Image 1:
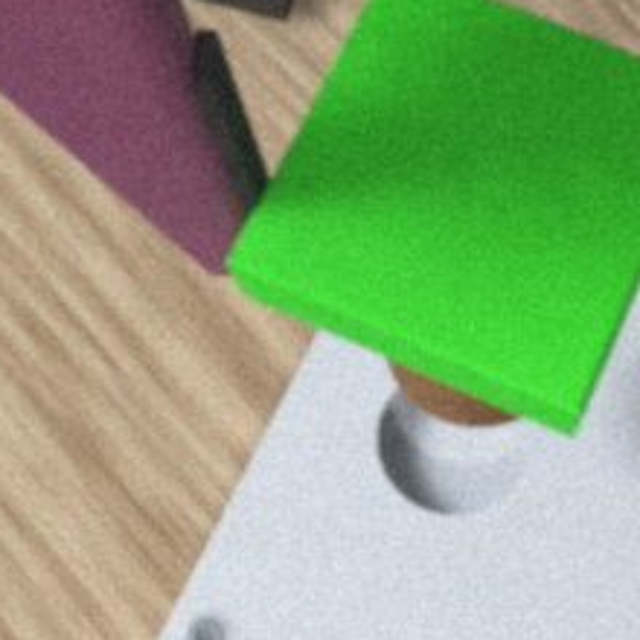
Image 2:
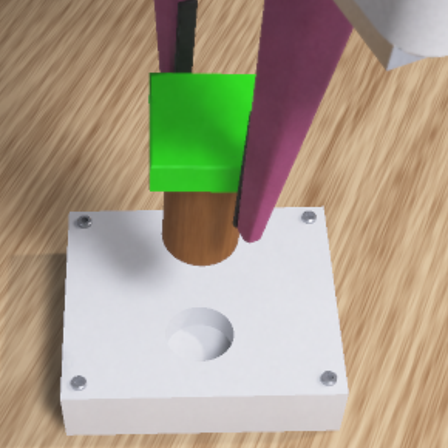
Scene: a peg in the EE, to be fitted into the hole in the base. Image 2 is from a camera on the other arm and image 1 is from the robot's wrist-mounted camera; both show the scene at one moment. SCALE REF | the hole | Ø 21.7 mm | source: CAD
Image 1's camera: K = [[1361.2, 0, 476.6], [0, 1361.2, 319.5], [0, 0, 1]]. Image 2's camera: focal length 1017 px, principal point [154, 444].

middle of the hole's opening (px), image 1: [452, 439]
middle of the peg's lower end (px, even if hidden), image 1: [479, 337]
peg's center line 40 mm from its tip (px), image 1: [480, 198]
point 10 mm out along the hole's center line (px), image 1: [459, 422]
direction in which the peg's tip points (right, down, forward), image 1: [0.00, 0.30, 0.95]
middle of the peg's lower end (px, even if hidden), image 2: [199, 238]
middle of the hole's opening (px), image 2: [199, 333]
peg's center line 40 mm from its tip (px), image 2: [211, 135]
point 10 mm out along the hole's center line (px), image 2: [200, 313]
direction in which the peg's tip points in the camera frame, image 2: [-0.03, 0.44, 0.90]
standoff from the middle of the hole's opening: 45 mm
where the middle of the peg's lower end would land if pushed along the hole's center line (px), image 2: [197, 337]
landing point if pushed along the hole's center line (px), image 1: [445, 429]
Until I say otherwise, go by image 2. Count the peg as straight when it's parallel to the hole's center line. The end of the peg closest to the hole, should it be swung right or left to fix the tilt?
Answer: It should be swung right.
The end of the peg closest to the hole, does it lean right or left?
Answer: It leans left.
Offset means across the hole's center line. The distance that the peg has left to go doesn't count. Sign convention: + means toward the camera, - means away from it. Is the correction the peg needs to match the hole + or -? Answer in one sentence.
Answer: The correction is -.
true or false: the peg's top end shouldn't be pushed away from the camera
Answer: false
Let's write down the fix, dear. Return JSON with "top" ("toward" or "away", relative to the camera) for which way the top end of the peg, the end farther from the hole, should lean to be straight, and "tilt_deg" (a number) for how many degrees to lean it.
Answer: {"top": "away", "tilt_deg": 5}
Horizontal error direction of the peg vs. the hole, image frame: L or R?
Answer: L
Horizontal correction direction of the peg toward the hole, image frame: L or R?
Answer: R
